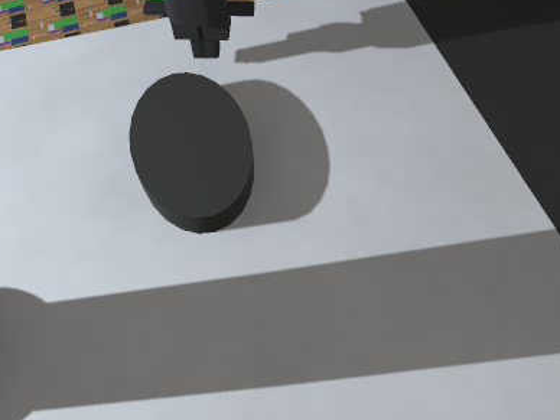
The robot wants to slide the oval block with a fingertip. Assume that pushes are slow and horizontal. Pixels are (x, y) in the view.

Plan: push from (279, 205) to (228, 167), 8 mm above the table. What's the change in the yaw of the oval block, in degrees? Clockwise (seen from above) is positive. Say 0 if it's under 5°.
0
